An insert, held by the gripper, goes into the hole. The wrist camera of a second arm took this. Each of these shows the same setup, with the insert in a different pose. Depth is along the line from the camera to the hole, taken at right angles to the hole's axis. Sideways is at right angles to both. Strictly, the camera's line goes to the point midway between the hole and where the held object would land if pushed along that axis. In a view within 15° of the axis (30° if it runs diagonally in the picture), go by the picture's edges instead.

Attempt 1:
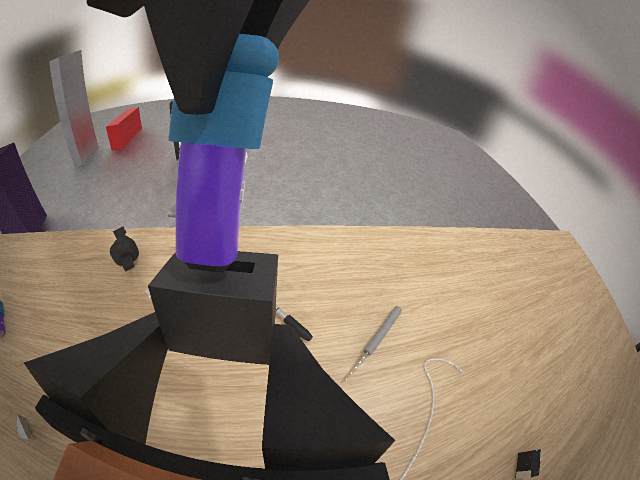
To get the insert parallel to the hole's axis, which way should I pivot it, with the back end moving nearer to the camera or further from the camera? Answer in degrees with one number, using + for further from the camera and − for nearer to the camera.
3

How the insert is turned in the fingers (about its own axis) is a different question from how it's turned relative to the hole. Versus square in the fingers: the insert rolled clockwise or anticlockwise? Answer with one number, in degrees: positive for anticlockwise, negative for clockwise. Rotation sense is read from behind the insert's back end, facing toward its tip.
15

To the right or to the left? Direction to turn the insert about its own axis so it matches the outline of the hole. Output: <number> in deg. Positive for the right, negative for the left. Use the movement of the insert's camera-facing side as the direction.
-6

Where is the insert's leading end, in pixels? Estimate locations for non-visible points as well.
(207, 266)

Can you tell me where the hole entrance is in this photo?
(231, 265)

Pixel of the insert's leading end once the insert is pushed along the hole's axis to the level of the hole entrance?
(208, 273)

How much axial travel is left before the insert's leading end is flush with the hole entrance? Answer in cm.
0.25 cm

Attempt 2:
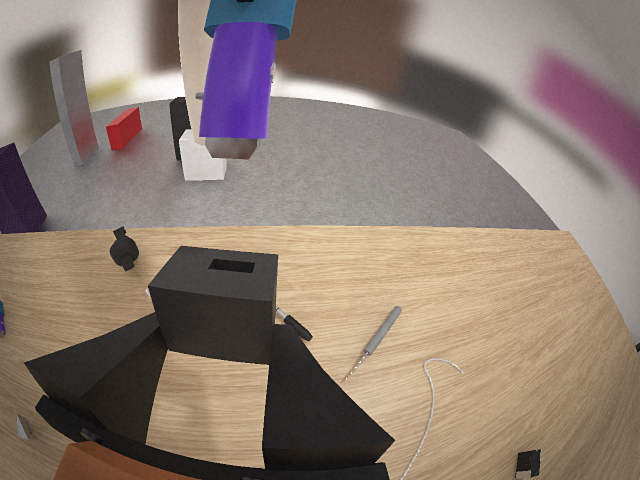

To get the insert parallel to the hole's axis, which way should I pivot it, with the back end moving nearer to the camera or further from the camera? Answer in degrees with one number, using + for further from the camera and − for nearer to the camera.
0

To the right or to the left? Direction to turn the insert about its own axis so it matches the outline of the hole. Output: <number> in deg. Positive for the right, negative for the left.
0

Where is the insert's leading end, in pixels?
(232, 157)

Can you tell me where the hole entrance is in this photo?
(231, 265)

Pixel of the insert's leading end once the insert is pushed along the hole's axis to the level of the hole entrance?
(231, 265)

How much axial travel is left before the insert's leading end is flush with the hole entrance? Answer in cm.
3.35 cm

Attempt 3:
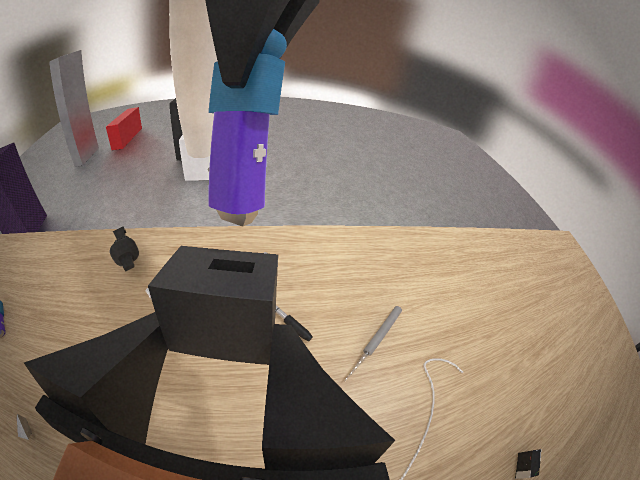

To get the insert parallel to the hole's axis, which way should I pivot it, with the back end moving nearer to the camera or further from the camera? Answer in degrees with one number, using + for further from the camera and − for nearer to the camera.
0

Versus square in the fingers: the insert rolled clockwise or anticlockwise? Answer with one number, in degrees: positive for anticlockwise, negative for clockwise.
-28

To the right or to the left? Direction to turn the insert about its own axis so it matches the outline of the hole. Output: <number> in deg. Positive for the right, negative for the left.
30

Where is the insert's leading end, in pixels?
(236, 221)

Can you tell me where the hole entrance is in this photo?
(231, 265)

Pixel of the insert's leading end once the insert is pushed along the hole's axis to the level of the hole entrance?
(236, 249)

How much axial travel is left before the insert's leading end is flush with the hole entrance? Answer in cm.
1.08 cm

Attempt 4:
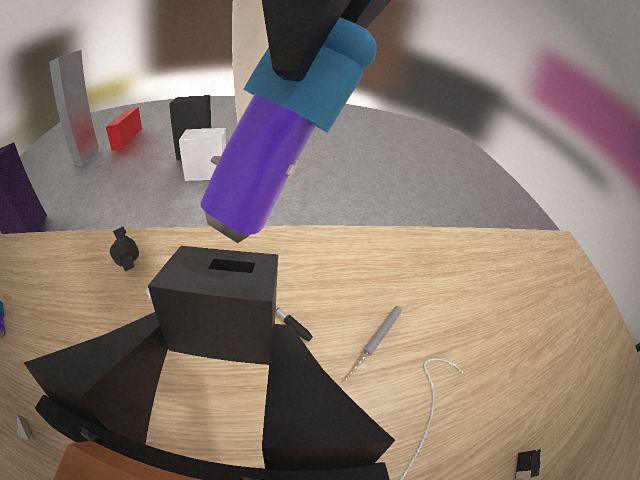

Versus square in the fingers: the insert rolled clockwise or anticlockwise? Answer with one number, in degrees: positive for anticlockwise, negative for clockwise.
1

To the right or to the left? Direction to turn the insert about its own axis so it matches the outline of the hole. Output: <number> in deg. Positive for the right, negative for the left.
13

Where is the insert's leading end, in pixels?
(226, 231)

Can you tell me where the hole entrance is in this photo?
(231, 265)

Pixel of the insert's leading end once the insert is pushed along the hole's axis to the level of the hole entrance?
(227, 273)

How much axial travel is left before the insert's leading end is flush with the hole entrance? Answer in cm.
1.39 cm

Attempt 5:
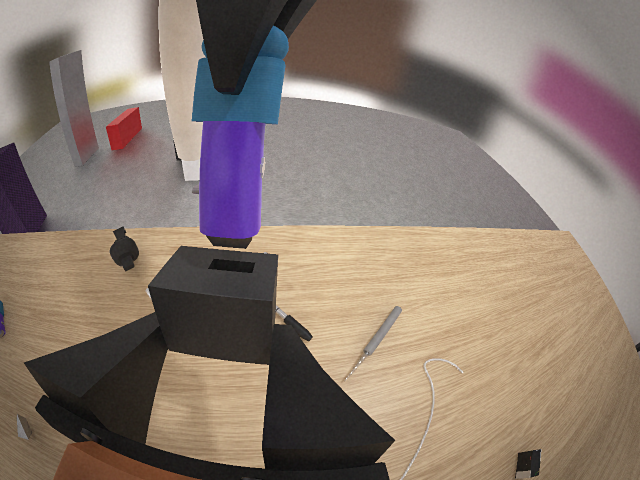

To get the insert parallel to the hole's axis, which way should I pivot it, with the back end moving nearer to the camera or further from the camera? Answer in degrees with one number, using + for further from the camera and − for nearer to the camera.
0

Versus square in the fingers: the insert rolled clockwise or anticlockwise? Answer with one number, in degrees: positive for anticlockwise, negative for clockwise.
0

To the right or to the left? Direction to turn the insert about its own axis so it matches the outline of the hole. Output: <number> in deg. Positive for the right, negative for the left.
0

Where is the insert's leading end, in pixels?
(231, 244)

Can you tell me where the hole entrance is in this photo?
(231, 265)

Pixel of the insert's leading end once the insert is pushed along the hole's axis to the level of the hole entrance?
(231, 265)

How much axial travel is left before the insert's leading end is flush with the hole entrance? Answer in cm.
0.76 cm

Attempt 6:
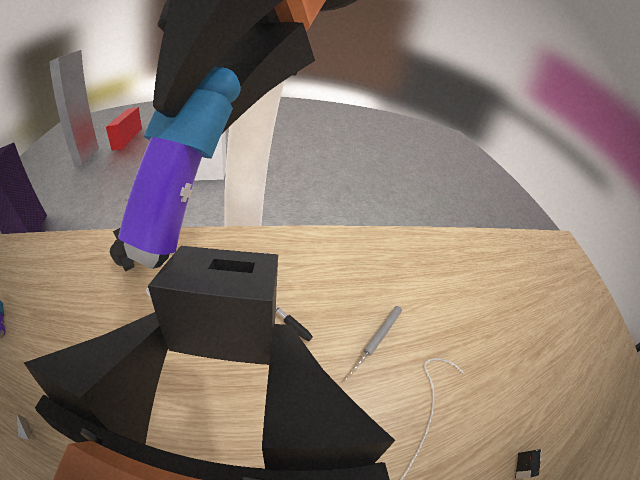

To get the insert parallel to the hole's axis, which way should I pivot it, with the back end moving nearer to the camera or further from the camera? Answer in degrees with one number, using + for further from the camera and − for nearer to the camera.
-14

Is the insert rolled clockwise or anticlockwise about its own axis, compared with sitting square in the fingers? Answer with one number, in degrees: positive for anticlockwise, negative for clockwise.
15

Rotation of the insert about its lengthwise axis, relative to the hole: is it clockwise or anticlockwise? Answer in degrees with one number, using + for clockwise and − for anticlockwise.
6

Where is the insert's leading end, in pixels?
(143, 262)

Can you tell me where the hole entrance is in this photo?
(231, 265)

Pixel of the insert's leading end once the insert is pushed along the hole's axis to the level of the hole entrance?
(145, 272)

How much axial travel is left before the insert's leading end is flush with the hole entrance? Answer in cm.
0.36 cm

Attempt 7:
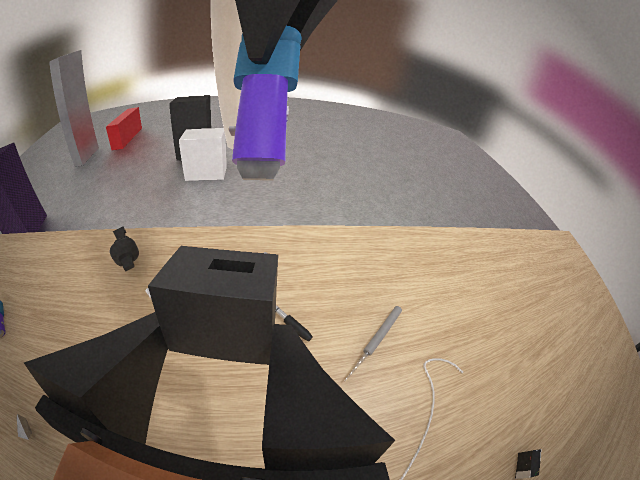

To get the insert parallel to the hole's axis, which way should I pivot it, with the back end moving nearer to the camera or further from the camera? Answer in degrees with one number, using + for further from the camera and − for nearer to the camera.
-18

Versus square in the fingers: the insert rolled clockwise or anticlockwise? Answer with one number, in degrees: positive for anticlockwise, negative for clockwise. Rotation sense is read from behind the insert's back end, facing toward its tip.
18

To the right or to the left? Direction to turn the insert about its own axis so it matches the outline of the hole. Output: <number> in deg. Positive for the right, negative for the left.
-5

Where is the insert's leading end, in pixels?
(258, 179)

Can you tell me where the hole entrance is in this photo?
(231, 265)

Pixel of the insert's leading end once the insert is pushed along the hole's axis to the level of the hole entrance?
(255, 246)

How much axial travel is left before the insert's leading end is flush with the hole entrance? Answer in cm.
2.50 cm

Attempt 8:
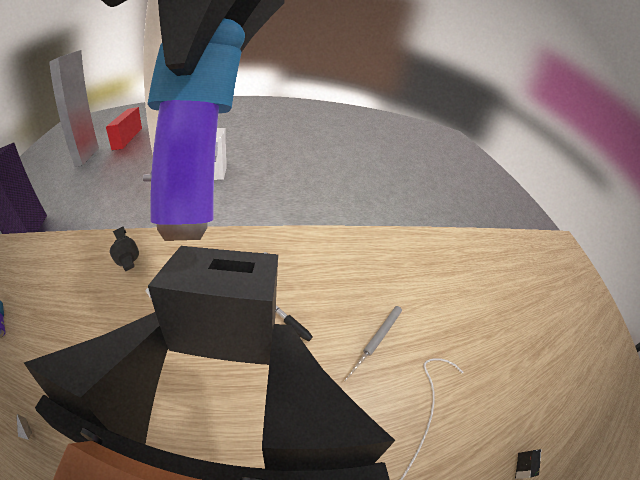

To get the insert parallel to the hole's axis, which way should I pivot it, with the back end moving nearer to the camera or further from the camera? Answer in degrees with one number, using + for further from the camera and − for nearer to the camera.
-8

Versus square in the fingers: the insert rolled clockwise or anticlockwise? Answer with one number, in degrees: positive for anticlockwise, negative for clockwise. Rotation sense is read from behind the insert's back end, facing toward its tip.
21

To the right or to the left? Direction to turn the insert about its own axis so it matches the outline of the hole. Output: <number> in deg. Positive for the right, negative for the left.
-23

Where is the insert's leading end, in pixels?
(182, 238)

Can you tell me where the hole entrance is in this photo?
(231, 265)

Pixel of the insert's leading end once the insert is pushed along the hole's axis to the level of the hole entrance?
(187, 274)

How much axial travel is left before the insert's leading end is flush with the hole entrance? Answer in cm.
1.20 cm
